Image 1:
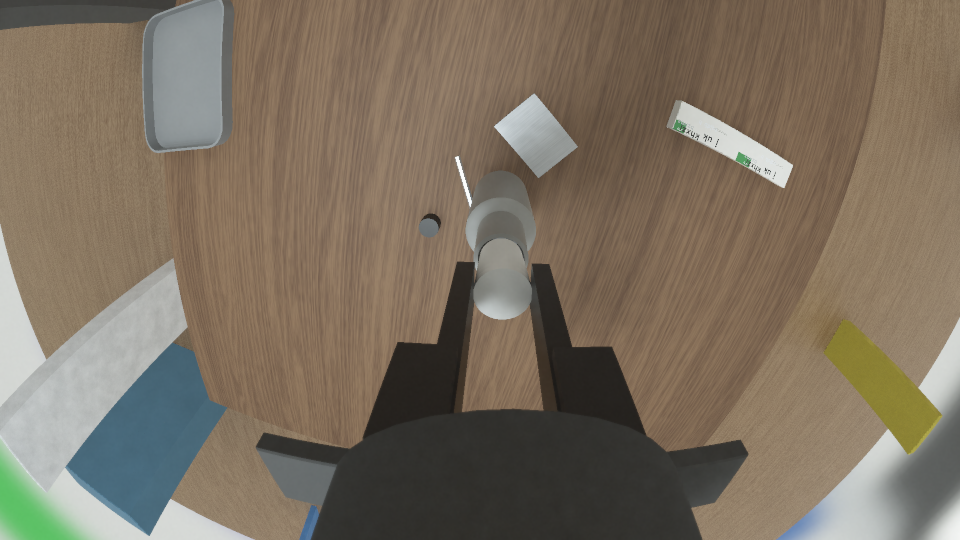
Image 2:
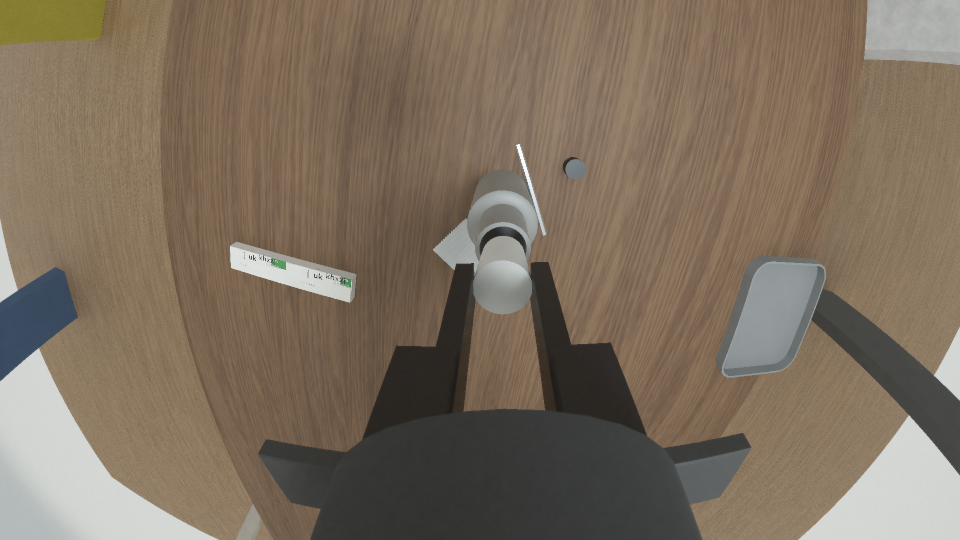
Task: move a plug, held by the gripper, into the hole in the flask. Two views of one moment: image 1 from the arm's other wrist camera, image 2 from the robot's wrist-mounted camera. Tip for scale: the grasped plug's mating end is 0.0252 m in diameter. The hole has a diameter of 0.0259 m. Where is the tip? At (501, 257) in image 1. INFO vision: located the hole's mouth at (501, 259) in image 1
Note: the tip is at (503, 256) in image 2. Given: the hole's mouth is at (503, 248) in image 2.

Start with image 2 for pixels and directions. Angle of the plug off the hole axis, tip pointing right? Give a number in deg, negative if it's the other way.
1
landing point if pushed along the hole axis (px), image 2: (503, 253)
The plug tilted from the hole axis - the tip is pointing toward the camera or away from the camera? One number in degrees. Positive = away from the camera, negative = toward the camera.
0
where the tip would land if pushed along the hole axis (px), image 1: (501, 255)
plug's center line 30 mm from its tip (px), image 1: (502, 284)
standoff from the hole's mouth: 3.9 mm
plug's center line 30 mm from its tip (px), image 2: (502, 279)
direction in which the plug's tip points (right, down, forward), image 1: [-0.01, -0.43, 0.90]
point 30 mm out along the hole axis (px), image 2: (503, 271)
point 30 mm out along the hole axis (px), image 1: (501, 285)
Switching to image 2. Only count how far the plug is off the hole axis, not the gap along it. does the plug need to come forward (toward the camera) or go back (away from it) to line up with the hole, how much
forward, 2.6 mm
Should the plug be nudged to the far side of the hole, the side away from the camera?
No
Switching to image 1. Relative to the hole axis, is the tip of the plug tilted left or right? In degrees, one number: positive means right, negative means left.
-1
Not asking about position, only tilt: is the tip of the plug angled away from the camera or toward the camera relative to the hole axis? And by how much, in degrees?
toward, 1°
